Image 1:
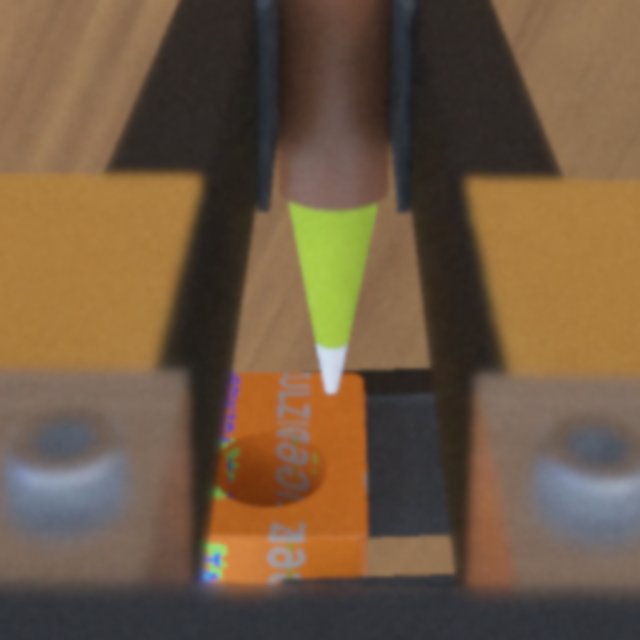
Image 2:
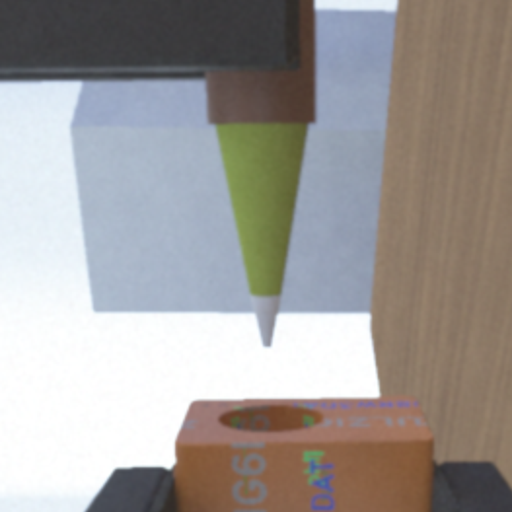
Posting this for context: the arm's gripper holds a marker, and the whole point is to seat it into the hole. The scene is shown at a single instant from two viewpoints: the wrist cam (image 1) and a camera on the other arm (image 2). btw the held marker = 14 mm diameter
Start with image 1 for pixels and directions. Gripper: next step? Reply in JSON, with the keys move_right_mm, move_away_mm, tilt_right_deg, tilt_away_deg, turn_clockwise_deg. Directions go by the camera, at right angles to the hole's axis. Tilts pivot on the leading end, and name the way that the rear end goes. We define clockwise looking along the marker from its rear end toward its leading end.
{"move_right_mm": -8.2, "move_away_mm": 0.3, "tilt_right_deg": 0, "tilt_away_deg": 0, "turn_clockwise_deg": 0}
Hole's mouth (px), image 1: [269, 468]
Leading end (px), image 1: [331, 390]
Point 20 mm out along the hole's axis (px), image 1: [269, 334]
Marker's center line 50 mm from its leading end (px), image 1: [335, 27]
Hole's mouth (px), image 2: [271, 417]
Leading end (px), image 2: [267, 347]
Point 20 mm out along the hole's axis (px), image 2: [268, 280]
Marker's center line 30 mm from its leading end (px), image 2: [261, 115]
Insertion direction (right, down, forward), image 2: [0.01, 0.96, 0.29]
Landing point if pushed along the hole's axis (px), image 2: [269, 433]
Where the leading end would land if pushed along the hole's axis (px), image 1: [330, 469]
